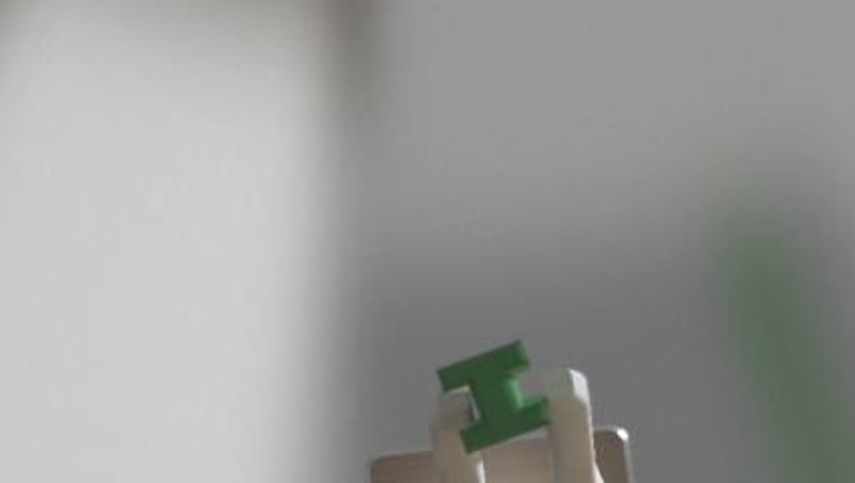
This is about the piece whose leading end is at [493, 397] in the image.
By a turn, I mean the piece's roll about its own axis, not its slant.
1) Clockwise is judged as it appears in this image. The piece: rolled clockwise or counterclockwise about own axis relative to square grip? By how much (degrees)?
Counterclockwise, 13°
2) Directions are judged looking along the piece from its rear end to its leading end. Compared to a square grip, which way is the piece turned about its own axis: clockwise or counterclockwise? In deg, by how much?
Clockwise, 13°
